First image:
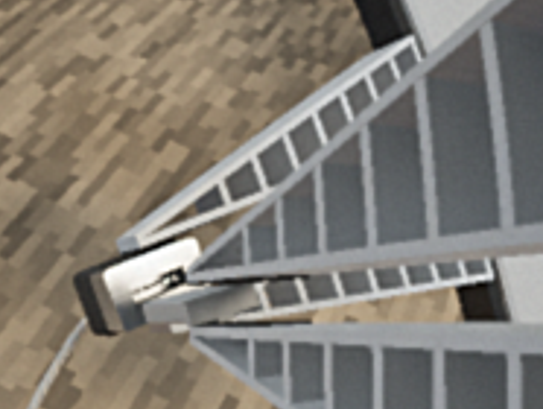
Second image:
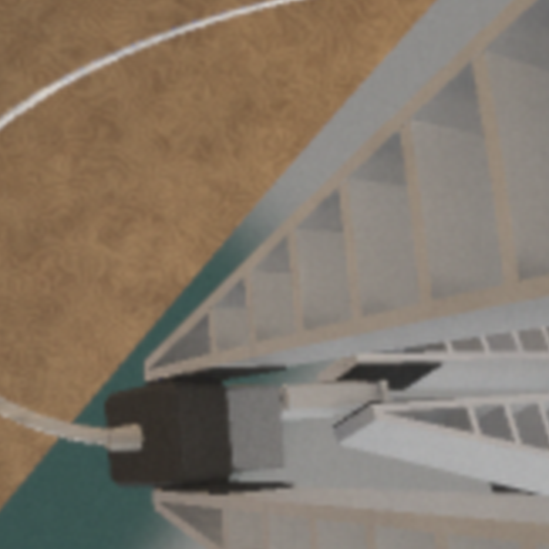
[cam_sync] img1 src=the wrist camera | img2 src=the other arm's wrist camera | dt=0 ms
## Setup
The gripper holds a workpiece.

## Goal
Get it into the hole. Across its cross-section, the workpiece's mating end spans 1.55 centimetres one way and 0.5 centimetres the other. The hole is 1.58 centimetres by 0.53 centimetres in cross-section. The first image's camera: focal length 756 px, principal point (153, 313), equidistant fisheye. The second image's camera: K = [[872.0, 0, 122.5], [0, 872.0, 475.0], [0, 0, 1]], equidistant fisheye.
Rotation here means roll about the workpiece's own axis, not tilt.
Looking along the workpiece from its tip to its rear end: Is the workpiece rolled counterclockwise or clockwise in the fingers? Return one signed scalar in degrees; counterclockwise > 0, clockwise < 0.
-12.9
